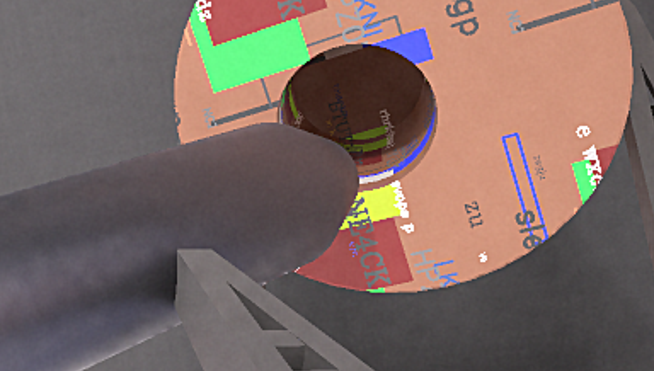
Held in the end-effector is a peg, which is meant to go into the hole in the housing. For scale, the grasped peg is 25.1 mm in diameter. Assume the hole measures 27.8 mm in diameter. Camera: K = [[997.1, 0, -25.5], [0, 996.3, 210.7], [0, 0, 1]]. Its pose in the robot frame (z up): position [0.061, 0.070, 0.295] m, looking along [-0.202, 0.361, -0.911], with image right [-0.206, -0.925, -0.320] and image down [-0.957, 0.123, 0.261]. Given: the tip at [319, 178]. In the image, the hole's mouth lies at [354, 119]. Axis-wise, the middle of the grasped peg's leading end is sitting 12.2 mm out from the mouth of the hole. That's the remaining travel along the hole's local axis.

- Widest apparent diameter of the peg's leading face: 84 px
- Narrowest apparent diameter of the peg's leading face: 75 px
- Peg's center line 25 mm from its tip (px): [239, 208]
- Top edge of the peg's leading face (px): [323, 138]
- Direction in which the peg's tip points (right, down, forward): [0.74, -0.21, 0.64]
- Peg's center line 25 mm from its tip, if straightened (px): [313, 218]
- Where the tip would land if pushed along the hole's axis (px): [322, 163]
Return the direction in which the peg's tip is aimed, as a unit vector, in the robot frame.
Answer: [-0.08, -0.48, -0.88]
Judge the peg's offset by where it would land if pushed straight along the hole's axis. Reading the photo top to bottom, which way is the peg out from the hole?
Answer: Toward the bottom
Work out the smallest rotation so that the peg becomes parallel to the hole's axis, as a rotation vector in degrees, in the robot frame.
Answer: [26, -5, 0]
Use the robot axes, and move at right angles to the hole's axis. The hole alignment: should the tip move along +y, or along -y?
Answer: -y
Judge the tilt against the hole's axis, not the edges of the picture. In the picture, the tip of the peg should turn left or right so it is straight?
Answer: left
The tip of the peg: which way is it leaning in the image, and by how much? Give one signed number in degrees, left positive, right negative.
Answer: -26.9°
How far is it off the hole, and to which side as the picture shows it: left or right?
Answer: 5 mm to the left
